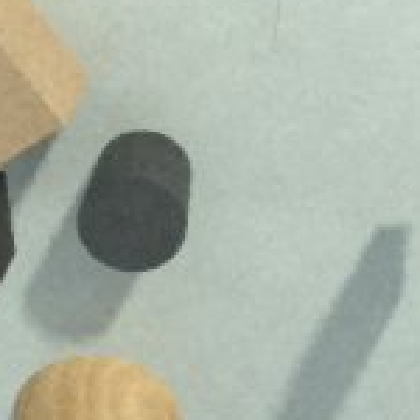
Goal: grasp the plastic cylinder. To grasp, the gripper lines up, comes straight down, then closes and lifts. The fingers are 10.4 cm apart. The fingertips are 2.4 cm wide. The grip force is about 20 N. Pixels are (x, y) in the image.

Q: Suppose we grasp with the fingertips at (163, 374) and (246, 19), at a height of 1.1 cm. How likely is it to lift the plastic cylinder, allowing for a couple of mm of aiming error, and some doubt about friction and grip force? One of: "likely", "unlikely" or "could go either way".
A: could go either way
